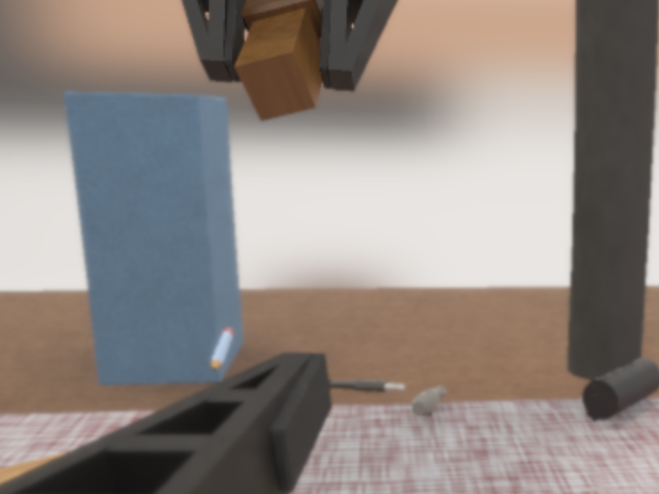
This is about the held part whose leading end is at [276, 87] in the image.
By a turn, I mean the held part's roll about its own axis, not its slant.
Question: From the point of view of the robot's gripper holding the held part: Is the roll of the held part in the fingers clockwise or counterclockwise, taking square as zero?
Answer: clockwise
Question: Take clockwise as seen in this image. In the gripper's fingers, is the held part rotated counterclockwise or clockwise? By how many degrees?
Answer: counterclockwise, 19 degrees
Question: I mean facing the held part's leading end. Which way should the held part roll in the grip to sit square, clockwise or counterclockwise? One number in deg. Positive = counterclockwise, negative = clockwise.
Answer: -19
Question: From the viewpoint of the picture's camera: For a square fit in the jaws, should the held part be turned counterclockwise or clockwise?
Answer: clockwise
